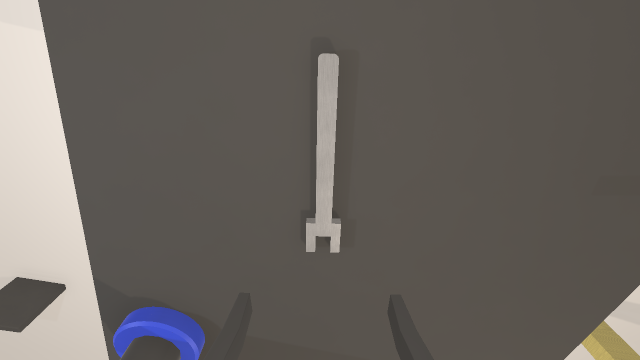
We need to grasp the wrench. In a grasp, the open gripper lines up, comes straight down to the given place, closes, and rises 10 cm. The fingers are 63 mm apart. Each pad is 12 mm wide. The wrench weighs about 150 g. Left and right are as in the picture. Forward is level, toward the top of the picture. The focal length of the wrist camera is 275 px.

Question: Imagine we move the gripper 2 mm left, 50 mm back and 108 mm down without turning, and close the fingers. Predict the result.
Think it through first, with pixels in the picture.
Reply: Open fingertips: [282, 240] and [353, 240]
Their height above the table: 5 mm
Way in: clear.
The fingers overlap it by 3 mm from their tips.
Width at the pads: 29 mm
Once gripped, the pads press on it head-on.
Weight: about 150 g
Center of mass: [324, 176], 63 mm horizontally from the middle of where it's gripped
The pads can hold that.
Answer: It's held firmly, and lifts cleanly.

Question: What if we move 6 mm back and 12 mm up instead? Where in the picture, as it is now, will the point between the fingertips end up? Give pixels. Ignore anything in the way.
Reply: [319, 336]

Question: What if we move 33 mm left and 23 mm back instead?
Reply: [252, 334]

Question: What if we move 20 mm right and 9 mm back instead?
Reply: [362, 317]

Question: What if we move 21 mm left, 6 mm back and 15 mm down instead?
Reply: [279, 286]
